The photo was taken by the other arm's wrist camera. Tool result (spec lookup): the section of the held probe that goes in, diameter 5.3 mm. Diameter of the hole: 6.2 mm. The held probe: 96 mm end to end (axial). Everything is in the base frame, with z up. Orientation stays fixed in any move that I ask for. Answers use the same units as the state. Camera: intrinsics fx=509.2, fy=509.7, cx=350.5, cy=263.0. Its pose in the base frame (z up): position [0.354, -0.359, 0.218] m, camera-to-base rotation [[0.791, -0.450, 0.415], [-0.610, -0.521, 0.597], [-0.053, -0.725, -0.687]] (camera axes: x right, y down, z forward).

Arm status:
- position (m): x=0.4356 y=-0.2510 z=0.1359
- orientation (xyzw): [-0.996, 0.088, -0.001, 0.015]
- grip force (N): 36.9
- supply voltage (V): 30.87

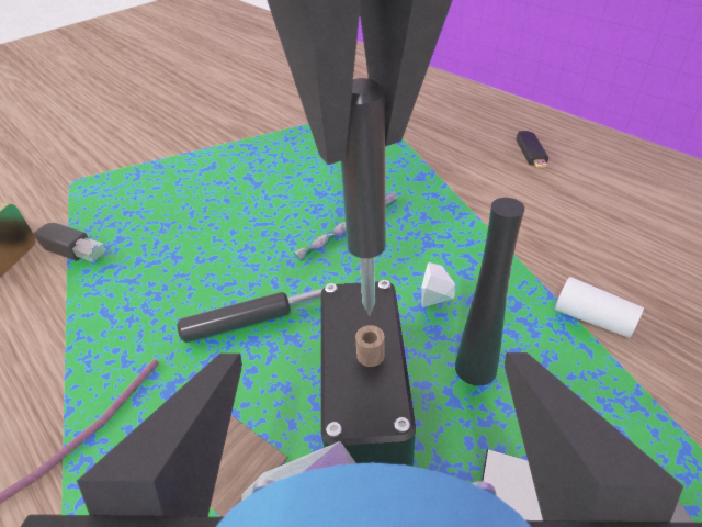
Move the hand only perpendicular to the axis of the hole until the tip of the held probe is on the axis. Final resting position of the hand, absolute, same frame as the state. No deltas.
x=0.4357 y=-0.2506 z=0.1359

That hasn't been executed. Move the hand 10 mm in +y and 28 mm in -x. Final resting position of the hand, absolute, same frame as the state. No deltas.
x=0.4076 y=-0.2410 z=0.1359
